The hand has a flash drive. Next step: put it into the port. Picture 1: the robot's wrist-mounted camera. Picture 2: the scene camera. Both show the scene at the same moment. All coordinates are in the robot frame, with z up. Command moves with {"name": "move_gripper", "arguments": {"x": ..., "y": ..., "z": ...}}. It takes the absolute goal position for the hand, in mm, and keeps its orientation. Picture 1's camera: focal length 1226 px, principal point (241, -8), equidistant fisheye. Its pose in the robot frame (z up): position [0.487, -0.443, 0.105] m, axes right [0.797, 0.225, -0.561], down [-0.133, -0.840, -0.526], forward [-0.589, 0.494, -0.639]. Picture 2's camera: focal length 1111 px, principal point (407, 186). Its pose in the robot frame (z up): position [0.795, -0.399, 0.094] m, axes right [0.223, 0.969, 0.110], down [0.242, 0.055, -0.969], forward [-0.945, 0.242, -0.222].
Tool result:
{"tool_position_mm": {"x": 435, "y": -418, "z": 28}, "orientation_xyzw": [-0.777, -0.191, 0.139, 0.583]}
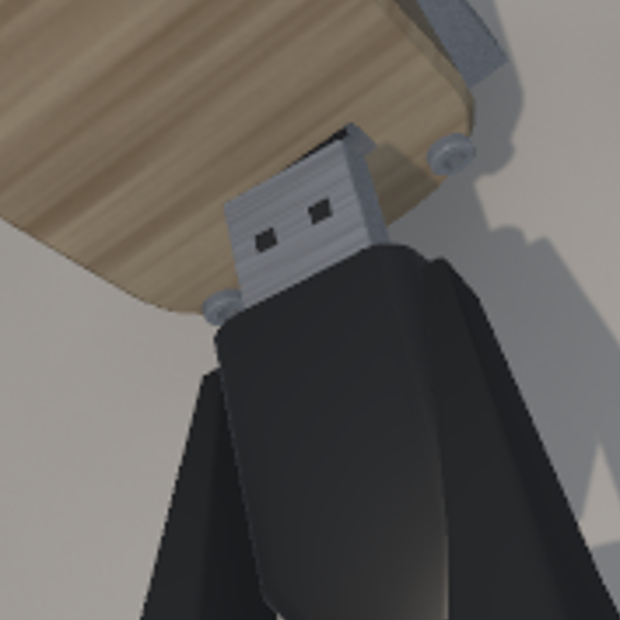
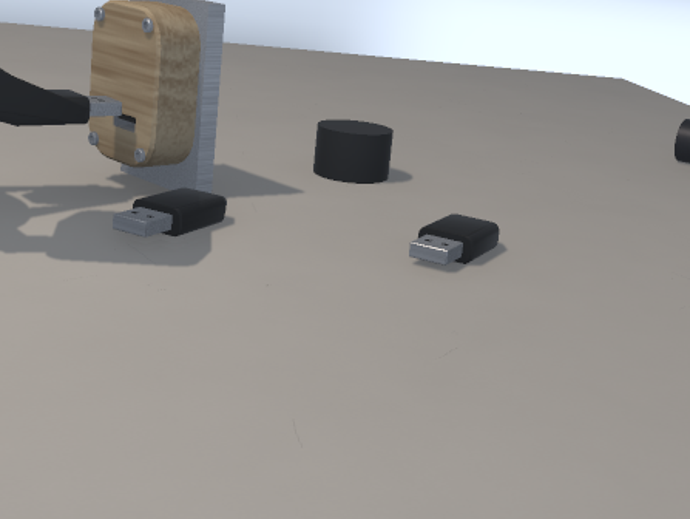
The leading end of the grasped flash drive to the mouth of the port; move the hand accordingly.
{"name": "move_gripper", "arguments": {"x": 432, "y": -414, "z": 22}}
